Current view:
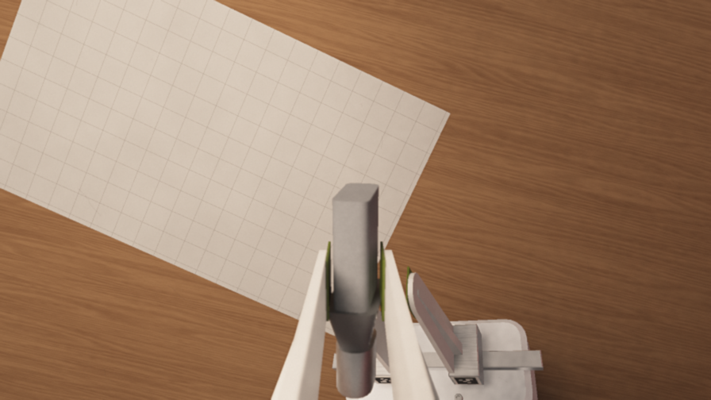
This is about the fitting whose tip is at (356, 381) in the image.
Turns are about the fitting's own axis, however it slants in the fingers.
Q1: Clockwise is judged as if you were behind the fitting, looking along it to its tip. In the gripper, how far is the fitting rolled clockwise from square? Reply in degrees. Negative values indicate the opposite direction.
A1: 11
